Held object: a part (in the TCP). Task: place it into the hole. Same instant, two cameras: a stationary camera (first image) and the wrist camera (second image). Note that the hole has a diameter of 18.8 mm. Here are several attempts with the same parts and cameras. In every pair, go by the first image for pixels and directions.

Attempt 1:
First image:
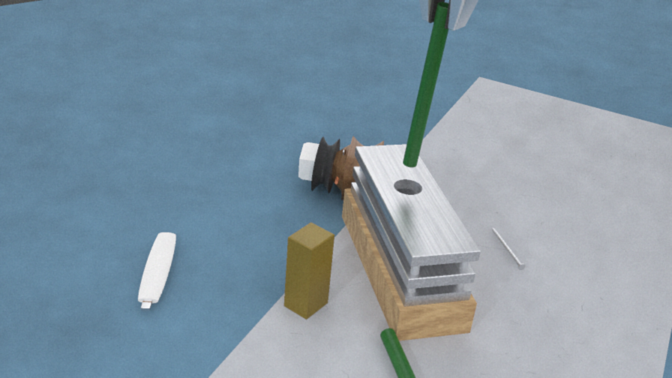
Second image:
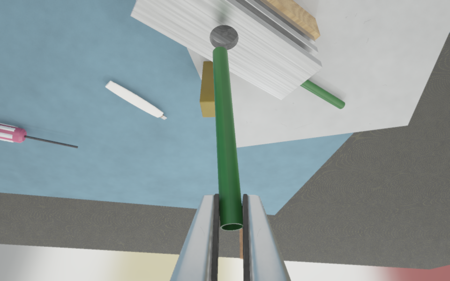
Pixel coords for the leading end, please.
[409, 163]

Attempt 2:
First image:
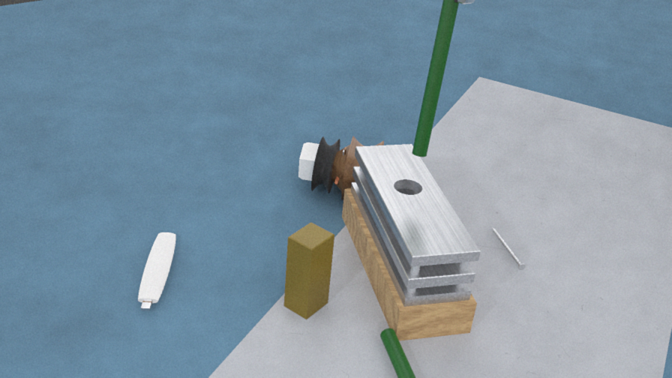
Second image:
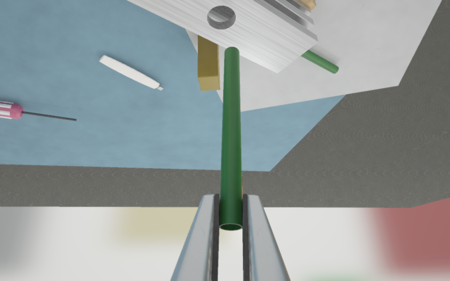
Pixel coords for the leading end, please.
[419, 154]

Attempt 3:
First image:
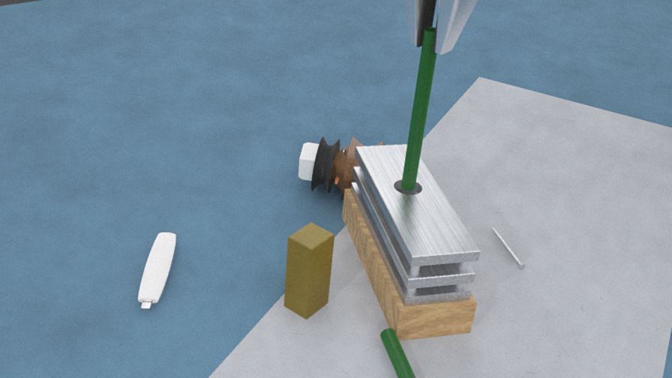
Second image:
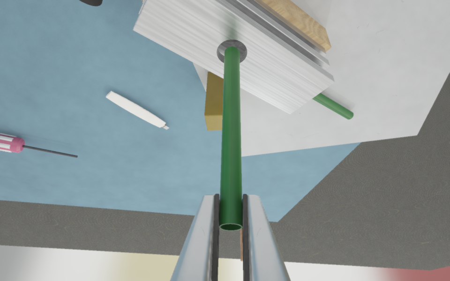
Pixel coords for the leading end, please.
[408, 186]

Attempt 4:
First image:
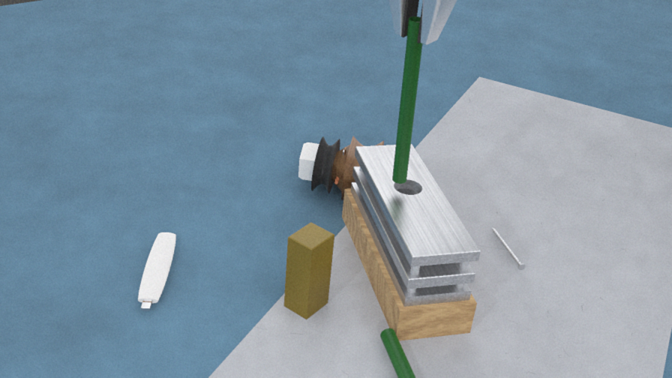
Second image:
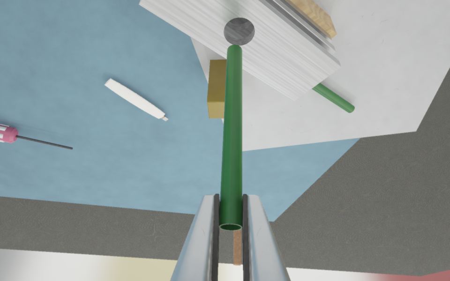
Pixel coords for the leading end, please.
[399, 179]
